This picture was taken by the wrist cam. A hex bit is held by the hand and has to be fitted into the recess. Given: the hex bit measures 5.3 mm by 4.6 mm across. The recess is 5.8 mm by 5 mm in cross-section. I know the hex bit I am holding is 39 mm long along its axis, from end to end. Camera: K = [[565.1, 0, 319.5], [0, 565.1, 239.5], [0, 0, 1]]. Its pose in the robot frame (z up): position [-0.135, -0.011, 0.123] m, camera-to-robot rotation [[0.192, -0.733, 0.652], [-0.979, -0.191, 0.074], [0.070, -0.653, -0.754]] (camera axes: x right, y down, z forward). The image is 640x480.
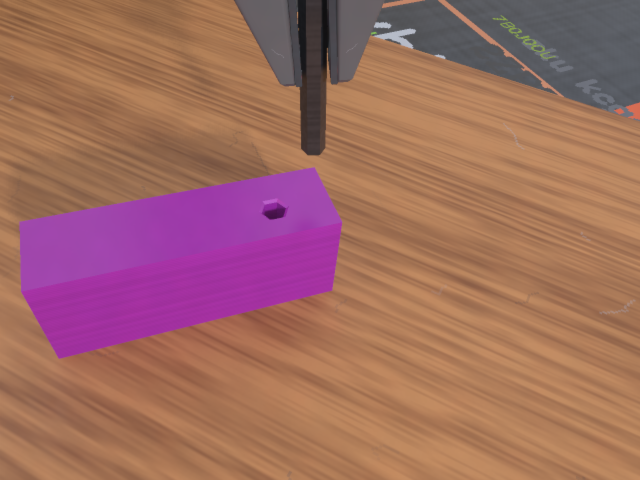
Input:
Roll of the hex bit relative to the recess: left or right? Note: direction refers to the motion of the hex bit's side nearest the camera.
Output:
Left
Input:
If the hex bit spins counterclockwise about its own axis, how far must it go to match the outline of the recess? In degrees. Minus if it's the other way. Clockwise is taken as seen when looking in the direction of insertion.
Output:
16
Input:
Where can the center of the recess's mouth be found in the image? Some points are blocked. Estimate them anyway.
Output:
[273, 209]
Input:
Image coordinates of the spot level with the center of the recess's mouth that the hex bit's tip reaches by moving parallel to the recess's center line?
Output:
[310, 191]
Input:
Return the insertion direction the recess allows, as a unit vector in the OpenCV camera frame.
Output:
[-0.07, 0.65, 0.75]
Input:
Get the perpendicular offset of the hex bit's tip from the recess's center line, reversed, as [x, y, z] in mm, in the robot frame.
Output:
[-7.9, 6.8, 0.0]
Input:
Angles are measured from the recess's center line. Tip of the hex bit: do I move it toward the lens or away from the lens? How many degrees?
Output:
Toward the lens, 2°
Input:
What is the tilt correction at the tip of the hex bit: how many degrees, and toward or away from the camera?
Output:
2° toward the camera
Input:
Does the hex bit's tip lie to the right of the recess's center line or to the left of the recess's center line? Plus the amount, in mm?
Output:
Right, 8.2 mm
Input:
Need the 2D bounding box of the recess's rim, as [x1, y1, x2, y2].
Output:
[262, 200, 285, 217]
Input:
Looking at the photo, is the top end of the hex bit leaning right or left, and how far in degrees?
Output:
Left, 4°
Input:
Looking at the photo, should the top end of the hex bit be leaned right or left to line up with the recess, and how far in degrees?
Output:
Right, 4°
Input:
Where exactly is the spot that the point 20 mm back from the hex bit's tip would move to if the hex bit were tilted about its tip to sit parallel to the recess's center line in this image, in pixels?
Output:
[319, 69]
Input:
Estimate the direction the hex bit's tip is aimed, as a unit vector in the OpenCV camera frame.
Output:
[-0.01, 0.63, 0.77]
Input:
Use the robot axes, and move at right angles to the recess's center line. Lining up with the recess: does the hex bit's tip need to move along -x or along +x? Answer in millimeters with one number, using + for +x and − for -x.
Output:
-7.9
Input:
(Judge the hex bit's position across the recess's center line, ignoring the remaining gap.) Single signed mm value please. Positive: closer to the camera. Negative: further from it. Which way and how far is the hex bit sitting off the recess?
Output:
-6.5
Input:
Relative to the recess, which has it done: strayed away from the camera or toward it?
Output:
away
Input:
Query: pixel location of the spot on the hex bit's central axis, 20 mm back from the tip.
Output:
[313, 70]
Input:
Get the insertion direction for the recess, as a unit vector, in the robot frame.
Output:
[0.00, 0.00, -1.00]
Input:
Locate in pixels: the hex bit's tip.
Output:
[313, 149]
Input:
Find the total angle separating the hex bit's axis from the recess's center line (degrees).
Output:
4°
